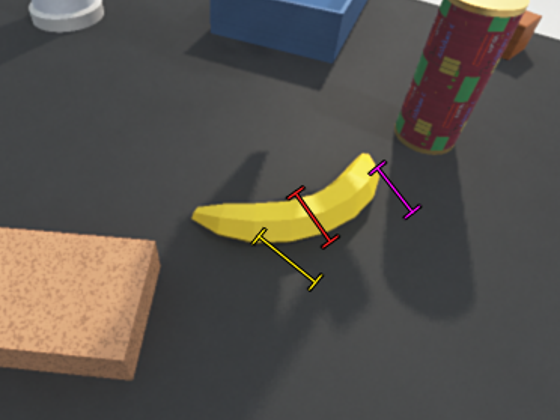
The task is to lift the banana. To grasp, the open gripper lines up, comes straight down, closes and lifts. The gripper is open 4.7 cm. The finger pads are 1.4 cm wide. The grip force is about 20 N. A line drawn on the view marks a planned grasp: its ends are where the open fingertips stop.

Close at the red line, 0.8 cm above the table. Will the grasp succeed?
Yes.
